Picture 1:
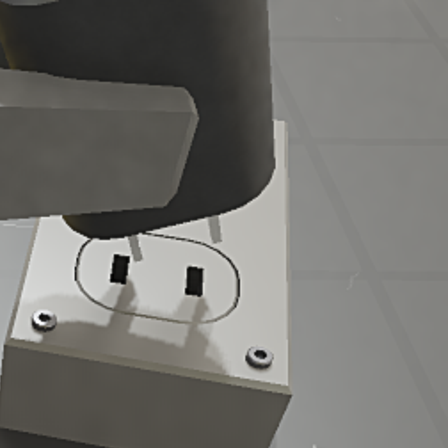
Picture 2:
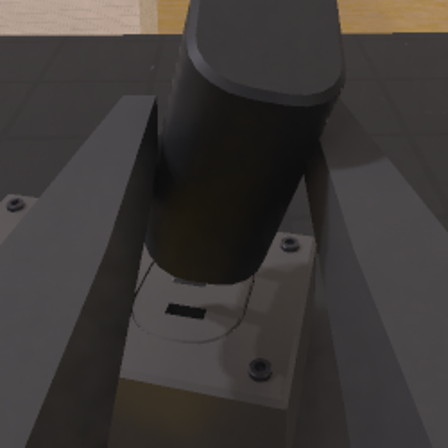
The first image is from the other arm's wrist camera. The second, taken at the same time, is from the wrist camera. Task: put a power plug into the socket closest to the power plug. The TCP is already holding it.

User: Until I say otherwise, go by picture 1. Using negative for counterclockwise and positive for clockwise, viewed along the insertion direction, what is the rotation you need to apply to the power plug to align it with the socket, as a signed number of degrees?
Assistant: +13°
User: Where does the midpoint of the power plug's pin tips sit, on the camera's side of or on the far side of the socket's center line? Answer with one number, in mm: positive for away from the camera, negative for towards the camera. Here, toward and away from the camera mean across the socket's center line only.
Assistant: 1.0
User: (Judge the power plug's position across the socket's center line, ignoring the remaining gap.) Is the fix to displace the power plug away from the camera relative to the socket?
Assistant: No
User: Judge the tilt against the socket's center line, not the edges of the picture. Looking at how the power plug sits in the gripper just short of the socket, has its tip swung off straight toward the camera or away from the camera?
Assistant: Its tip has swung 19° away from the camera.
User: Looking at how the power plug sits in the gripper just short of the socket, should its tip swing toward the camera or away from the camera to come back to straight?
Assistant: Its tip should swing 19° toward the camera.
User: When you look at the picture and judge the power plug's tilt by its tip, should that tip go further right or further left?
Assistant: The tip should go further left.
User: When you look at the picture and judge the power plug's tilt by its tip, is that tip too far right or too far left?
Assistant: The tip is too far right.
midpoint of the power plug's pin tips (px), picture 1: [174, 238]
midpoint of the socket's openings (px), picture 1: [157, 275]
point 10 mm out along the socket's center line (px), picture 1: [169, 228]
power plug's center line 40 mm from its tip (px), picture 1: [139, 58]
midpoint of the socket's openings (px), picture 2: [195, 288]
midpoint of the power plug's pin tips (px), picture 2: [191, 252]
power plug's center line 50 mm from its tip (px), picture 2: [248, 77]
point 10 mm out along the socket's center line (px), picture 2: [194, 246]
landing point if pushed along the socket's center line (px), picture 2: [192, 283]
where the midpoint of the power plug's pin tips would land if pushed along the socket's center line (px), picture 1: [165, 272]
